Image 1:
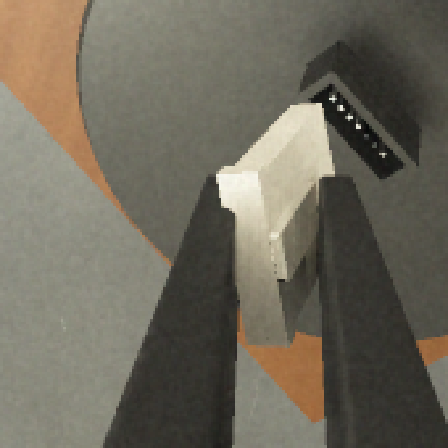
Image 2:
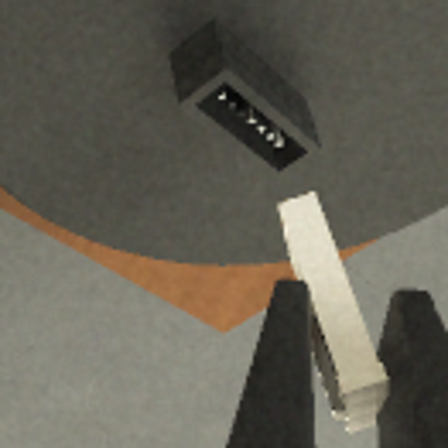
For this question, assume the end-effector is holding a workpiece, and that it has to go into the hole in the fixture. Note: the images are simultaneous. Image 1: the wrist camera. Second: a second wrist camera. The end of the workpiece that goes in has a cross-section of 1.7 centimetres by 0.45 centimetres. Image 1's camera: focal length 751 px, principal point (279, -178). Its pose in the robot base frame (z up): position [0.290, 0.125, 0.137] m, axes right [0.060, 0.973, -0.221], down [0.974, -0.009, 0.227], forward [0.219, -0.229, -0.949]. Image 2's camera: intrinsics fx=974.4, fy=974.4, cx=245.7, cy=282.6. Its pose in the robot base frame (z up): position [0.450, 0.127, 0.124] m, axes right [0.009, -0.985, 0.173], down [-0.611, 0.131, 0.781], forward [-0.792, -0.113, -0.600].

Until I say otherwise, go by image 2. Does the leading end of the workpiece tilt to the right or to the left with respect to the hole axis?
Left
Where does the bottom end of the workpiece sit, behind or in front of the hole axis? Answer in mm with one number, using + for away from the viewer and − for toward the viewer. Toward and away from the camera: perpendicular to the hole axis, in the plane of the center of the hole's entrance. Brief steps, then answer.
Image 2: leading end at (301, 227), hole at (253, 129)
Image 1: leading end at (318, 164), hole at (356, 132)
Let g be the gap along the axis, d the offset away from image 2's camera, and s the offset to the right in image 2
s ≈ 2.6 mm
In image 2 it looks 12.9 mm out along the axis: 0.7 g + 0.71 d - 0.01 s = 12.9
In image 1 it looks 5.4 mm out along the axis: 0.59 g - 0.74 d + 0.33 s = 5.4
Solving: g = 13.7 mm, d = 4.7 mm
So: +4.7
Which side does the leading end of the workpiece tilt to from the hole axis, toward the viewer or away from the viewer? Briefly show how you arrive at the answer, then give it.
If it were straight, the workpiece would be seen about 51° from end-on
It's seen about 65° from end-on
Its tail end leans 65 - 51 = 14° away from the viewer, so its leading end points toward the viewer
So: Toward
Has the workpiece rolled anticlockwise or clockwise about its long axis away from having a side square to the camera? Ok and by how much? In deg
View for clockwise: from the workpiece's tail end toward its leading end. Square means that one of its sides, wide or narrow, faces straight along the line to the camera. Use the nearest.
Clockwise, 4°
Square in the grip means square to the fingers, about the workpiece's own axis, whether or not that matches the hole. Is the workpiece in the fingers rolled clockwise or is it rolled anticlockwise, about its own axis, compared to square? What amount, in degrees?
Anticlockwise, 11°
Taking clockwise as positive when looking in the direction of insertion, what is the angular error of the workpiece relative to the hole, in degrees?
28°
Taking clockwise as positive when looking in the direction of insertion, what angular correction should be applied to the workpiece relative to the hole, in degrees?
-28°
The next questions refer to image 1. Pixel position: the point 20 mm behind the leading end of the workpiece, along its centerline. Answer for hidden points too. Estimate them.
(265, 239)
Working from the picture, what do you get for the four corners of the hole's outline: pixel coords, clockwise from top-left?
(308, 99), (331, 83), (405, 166), (381, 181)
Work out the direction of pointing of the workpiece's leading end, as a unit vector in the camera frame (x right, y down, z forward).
[0.35, 0.00, 0.94]
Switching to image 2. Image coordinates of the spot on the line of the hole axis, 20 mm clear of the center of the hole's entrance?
(284, 248)
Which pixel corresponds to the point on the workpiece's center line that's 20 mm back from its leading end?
(355, 375)
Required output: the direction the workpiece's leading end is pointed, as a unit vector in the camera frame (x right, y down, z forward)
[-0.29, -0.88, 0.39]
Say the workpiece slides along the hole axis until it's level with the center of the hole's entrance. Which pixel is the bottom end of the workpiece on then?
(279, 149)
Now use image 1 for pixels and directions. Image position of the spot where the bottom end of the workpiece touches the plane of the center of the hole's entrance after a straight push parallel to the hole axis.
(333, 107)
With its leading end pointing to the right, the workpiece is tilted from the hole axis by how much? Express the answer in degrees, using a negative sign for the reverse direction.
+10
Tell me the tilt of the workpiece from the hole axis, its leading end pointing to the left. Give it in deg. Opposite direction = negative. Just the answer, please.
-10
